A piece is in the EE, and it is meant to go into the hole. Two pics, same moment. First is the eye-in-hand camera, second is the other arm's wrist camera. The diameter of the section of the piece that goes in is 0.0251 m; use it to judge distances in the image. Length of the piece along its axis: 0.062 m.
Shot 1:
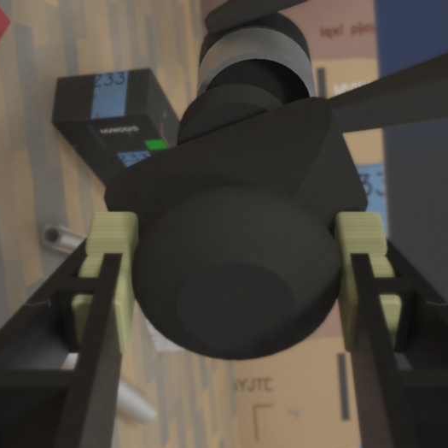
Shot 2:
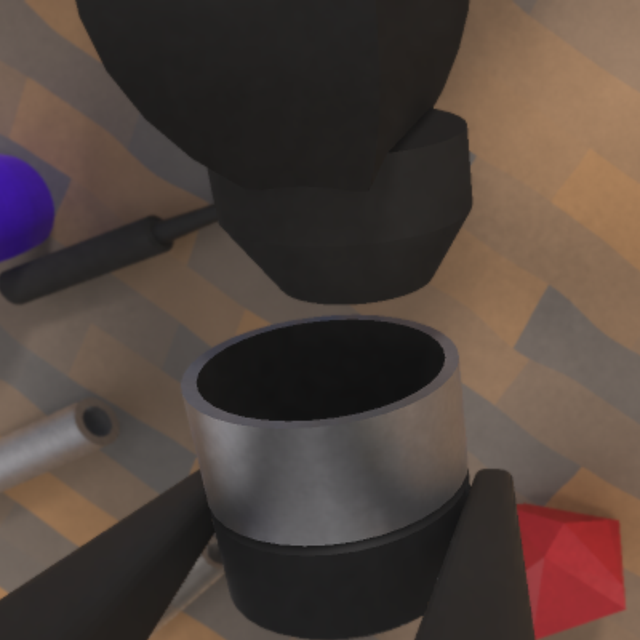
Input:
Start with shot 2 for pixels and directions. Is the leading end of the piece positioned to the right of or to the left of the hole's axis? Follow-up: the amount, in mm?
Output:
right, 4.7 mm
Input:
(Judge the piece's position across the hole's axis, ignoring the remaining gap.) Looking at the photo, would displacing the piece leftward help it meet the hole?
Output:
Yes
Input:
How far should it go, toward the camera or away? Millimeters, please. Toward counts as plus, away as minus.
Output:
+2.2 mm
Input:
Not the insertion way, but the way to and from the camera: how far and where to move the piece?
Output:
2.2 mm closer to the camera
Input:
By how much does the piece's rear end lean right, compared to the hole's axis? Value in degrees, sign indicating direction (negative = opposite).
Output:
0
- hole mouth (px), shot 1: x=256, y=109
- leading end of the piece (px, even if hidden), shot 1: x=236, y=119
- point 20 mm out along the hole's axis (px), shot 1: x=258, y=154
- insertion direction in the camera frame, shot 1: [0.00, -0.61, 0.79]
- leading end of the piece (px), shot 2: x=357, y=277
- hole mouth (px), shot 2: x=324, y=364
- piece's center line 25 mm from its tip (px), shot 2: x=324, y=22
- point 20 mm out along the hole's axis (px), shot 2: x=294, y=177
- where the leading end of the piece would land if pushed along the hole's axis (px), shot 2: x=367, y=351
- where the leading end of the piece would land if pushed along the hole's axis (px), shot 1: x=236, y=101
